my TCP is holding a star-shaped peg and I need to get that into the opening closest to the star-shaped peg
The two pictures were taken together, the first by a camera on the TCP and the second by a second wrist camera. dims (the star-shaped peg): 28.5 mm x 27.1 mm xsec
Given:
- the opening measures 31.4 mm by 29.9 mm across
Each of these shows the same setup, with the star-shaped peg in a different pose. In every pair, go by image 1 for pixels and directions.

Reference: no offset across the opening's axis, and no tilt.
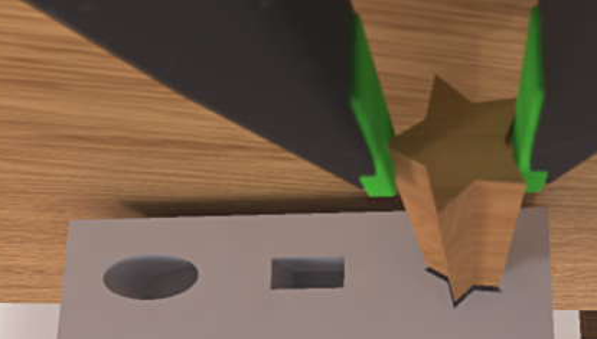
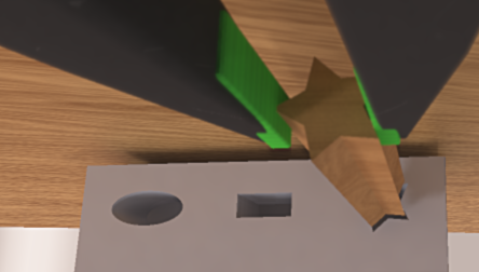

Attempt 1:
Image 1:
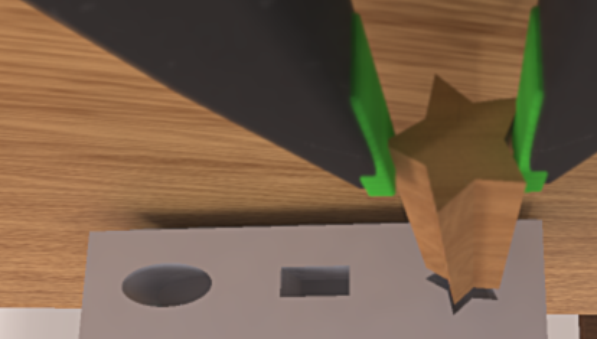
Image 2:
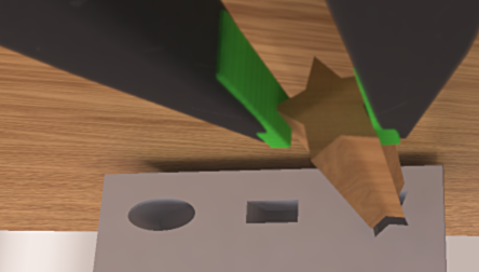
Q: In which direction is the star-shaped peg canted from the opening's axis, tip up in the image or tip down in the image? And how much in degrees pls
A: Down, 0.4°

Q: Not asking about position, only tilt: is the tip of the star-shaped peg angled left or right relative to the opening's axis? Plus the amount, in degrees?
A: 0.0°
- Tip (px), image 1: (466, 266)
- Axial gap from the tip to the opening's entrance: 20.6 mm

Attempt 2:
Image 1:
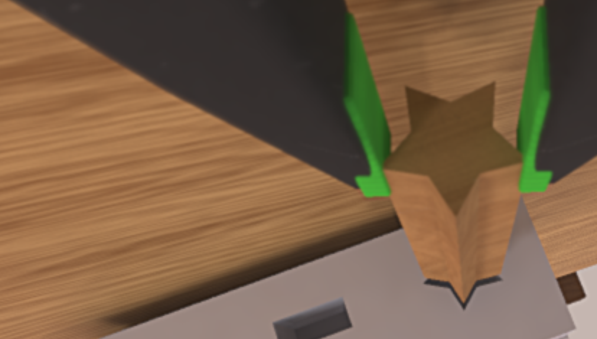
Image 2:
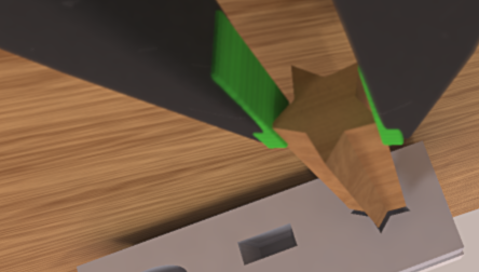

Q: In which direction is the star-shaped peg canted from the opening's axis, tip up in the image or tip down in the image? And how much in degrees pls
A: Up, 0.1°

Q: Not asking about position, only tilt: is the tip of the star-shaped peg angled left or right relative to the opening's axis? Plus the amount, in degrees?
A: 0.0°
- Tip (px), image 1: (462, 263)
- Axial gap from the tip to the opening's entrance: 9.8 mm
